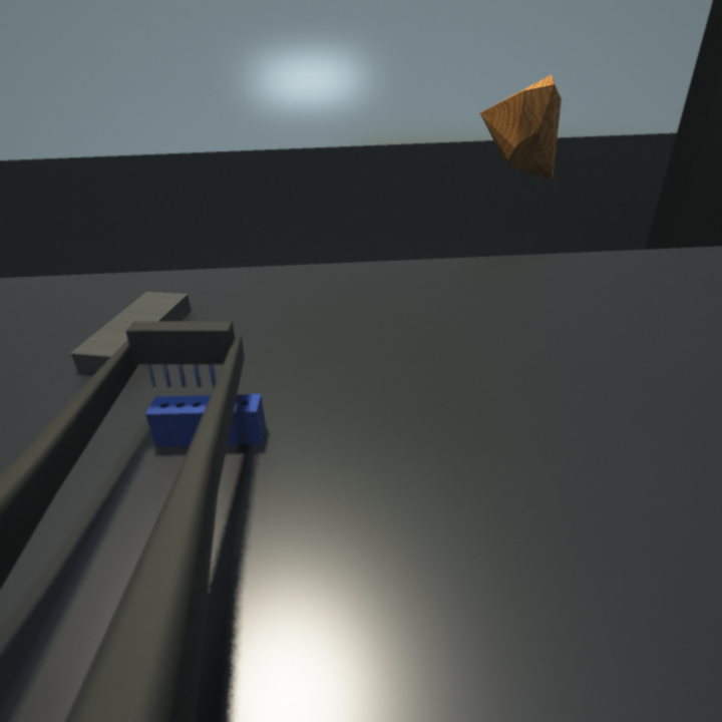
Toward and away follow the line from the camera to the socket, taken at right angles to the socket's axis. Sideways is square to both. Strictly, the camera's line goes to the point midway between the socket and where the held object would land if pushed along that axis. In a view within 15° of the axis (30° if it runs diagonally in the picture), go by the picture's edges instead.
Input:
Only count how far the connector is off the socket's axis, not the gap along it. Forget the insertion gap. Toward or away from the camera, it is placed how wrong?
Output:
Too far away from the camera

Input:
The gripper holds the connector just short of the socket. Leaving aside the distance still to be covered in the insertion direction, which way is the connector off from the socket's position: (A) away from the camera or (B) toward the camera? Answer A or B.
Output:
A

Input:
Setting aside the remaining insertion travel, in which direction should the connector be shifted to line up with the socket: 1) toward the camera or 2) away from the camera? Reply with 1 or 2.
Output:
1

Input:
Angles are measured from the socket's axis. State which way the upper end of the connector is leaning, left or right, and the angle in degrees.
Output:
Right, 1.7 degrees

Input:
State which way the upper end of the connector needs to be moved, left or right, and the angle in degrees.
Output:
Left, 1.7 degrees

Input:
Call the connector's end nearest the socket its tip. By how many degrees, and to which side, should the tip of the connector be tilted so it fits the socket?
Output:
1.7° to the right

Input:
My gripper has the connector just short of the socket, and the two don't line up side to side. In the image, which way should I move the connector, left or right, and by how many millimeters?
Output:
Right, 2 mm

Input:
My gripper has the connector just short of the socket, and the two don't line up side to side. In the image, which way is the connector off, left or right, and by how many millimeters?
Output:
Left, 2 mm
